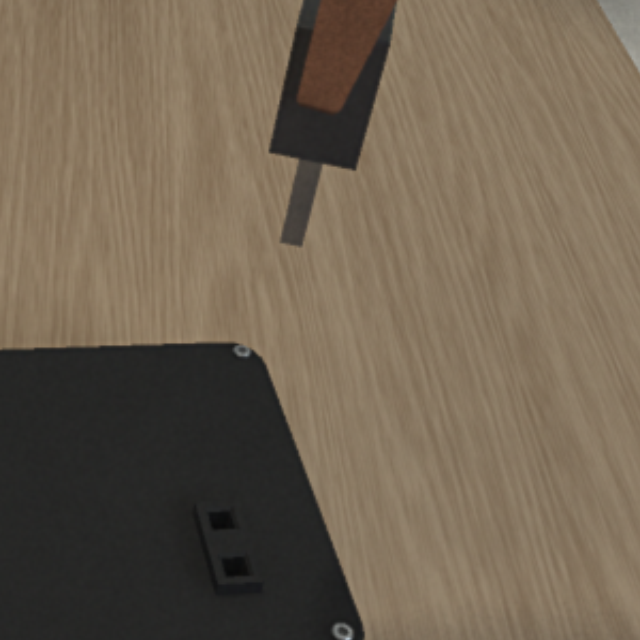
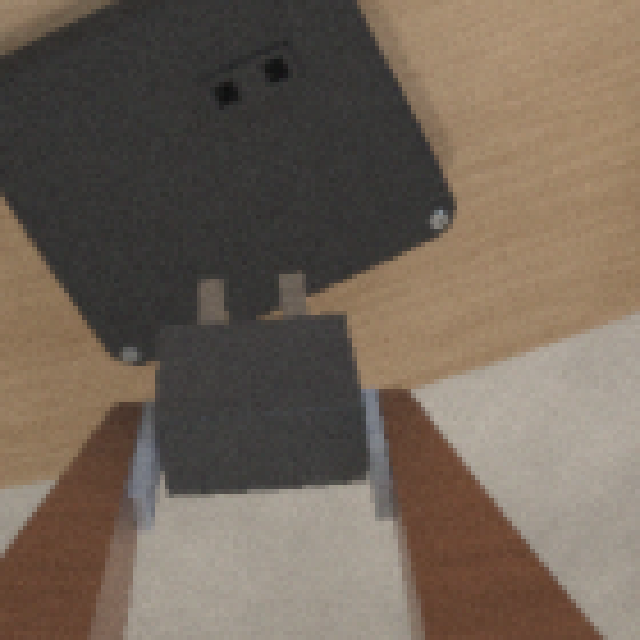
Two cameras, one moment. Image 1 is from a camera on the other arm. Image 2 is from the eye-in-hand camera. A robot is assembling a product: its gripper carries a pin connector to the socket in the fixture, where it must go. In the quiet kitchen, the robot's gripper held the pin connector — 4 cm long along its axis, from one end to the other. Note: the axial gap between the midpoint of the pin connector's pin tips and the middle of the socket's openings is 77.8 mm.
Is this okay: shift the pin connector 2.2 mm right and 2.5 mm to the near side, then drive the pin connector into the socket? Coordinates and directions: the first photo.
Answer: No. Roll the pin connector 23° counterclockwise, as seen from its rear end. Then make that move, and slide it straight in.
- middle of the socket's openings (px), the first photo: (228, 540)
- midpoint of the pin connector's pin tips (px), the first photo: (296, 217)
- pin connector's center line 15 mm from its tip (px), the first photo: (315, 140)
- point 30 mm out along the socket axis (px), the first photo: (255, 435)
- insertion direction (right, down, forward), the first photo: [-0.07, 0.75, 0.66]
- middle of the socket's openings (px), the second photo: (250, 83)
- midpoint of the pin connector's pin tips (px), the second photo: (251, 286)
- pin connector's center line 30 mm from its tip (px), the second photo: (259, 406)
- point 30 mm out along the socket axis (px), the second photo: (255, 142)
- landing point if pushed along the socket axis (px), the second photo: (239, 93)
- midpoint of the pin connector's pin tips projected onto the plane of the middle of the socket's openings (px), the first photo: (219, 528)
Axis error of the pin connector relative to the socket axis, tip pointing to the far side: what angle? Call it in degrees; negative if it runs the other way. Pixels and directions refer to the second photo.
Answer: 0
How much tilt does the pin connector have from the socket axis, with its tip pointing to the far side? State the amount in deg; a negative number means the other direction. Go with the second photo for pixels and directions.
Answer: 0
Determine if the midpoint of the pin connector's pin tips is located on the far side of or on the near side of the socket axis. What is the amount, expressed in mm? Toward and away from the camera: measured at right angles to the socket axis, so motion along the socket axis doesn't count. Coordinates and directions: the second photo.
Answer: far side, 2.2 mm
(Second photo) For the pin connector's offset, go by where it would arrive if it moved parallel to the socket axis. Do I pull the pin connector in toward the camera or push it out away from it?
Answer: Pull it in toward the camera, 2.2 mm.
